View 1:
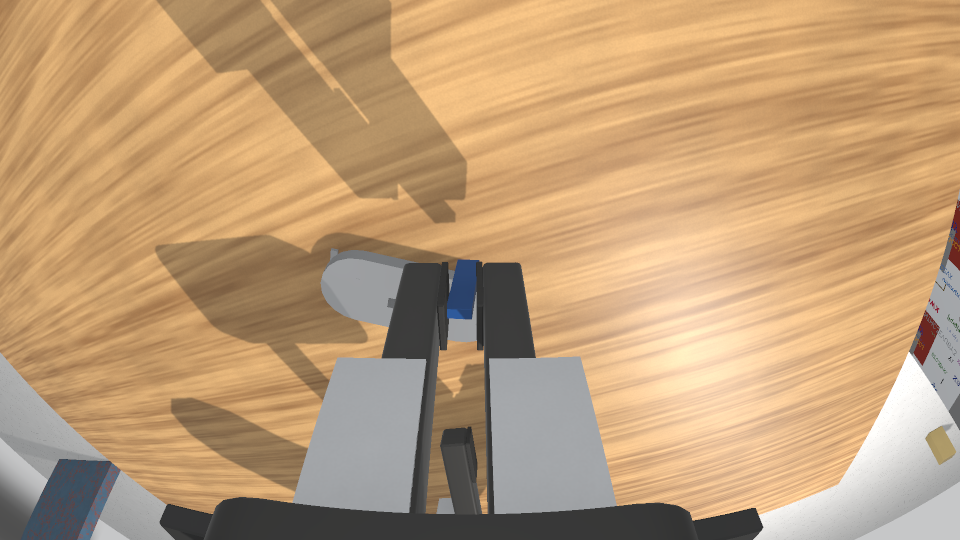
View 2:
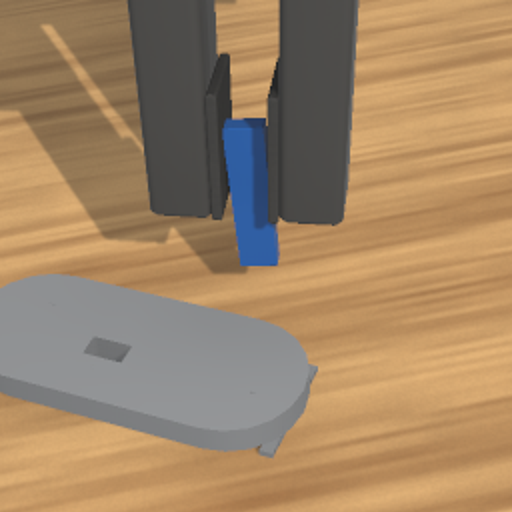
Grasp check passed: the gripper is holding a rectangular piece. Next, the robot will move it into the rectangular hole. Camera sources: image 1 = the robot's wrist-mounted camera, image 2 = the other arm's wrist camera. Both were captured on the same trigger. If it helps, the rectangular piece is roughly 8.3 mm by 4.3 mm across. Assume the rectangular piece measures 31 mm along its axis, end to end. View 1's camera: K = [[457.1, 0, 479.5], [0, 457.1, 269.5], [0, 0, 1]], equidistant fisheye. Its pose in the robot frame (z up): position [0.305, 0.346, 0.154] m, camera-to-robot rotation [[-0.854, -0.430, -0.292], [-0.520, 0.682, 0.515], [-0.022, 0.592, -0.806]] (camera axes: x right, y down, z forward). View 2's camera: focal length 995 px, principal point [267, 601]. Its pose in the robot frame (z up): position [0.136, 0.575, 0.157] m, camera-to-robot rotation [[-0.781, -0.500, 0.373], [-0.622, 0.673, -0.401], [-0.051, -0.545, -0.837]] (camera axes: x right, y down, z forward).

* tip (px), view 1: [468, 264]
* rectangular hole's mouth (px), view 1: [398, 304]
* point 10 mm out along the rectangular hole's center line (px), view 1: [394, 320]
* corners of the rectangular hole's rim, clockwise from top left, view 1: [388, 297], [410, 302], [408, 311], [387, 307]
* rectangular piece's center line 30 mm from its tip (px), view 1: [459, 311]
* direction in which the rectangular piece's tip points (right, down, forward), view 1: [0.08, -0.53, 0.85]
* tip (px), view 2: [260, 260]
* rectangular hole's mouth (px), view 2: [107, 349]
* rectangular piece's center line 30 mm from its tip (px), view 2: [244, 129]
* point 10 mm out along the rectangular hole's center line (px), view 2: [98, 313]
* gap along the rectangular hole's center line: 4.9 mm
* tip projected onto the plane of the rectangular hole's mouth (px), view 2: [261, 278]
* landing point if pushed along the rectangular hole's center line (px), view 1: [469, 256]
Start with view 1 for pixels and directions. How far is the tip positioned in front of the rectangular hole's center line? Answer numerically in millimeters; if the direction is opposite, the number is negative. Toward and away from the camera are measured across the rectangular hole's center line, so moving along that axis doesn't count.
+30.7
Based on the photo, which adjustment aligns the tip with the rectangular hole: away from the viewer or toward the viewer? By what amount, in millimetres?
away, 30.7 mm
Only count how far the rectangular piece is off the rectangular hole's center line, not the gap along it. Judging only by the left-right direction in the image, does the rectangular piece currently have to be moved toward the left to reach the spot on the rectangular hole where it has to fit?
Yes
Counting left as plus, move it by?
25.1 mm
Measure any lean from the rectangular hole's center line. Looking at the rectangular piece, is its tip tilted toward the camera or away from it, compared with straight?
away
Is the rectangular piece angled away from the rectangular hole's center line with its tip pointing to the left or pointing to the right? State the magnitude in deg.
right, 4°
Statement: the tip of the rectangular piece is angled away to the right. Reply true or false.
true
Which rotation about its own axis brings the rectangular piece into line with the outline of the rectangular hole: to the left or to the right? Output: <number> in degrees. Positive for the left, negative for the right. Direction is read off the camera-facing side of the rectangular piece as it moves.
-15
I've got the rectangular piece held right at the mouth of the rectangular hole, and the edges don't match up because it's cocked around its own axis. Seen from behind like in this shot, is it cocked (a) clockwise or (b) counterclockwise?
b
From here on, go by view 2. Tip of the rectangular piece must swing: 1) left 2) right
1
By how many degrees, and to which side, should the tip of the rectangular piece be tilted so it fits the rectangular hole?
2° to the left
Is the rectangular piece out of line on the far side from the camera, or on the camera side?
On the far side from the camera, 16.1 mm.
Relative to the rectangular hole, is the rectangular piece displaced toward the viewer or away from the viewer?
Away from the viewer
